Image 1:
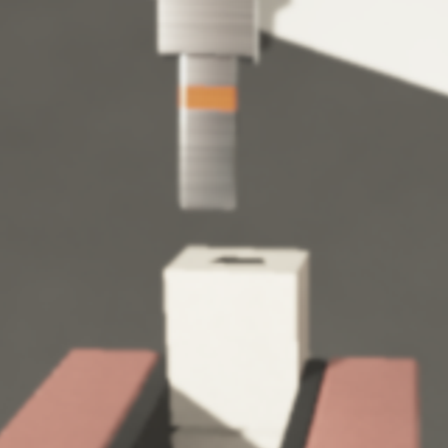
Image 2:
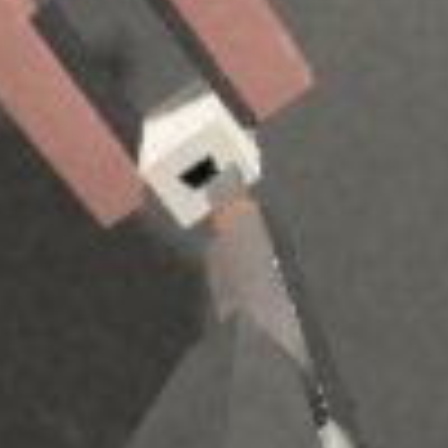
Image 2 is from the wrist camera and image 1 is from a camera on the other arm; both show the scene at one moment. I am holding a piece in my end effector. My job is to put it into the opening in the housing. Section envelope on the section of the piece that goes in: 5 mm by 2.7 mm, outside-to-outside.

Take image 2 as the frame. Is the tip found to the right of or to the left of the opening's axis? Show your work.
Tip at [225, 179], opening at [200, 174]
Gap along the axis ≈ 4.6 mm
Pushed straight in, it lands at [224, 167]
Its miss has a component of 24.7 px to the right
Scale that way ≈ 8.09 px/mm
Offset = 24.7 / 8.09 = 3.1 mm
Final answer: Right
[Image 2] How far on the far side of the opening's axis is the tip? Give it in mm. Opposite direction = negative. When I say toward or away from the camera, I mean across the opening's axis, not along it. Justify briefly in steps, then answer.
Image 2: tip at [225, 179], opening at [200, 174]
Image 1: tip at [208, 209], opening at [239, 260]
Let g be the gap along the axis, d the offset away from image 2's camera, and s the offset to the right in image 2
s ≈ 3.1 mm
In image 2 it looks 0.8 mm out along the axis: 0.33 g + 0.94 d - 0.02 s = 0.8
In image 1 it looks 4.8 mm out along the axis: 0.97 g + 0.16 d + 0.16 s = 4.8
Solving: g = 4.5 mm, d = -0.7 mm
Final answer: -0.7
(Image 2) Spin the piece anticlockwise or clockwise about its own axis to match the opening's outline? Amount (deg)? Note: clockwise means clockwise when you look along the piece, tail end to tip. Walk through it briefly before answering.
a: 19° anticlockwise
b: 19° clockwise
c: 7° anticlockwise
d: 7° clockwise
Across its tip, its midline runs from [212, 191] to [239, 167]
Matched to the opening, that would run from [210, 190] to [240, 169]
So it's rolled about 7° anticlockwise
Final answer: d
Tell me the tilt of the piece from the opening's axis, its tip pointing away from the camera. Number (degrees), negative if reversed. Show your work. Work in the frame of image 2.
Tip at [225, 179]
30 mm back along its center line: [268, 319]
If it were straight, that would be at [232, 278]
The difference has a component of 44.8 px further from the camera
At about 8.92 px/mm, that's 44.8 / 8.92 = 5.0 mm
Its tail end leans asin(5.0 / 30) = 10° that way, so its tip points nearer to the camera
Final answer: -10
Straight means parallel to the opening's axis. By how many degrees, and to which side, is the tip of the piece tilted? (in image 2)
7° to the left
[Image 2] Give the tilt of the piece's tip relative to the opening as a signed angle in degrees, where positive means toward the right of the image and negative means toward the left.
-7°
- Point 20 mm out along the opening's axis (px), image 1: [234, 40]
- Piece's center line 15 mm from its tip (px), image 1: [209, 45]
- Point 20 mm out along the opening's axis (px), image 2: [201, 233]
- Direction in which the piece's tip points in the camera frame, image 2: [-0.17, -0.47, 0.87]
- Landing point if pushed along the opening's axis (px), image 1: [210, 257]
